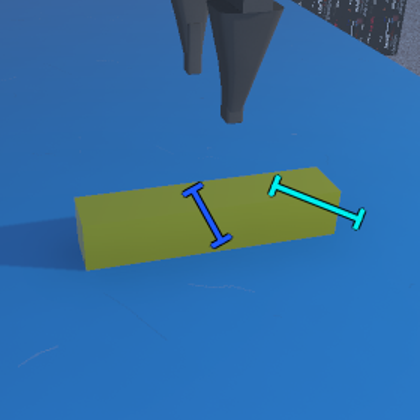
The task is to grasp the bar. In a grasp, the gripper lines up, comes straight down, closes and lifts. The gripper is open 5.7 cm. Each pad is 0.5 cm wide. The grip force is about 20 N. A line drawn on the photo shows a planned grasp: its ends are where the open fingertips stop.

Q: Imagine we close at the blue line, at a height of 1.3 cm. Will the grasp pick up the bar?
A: Yes
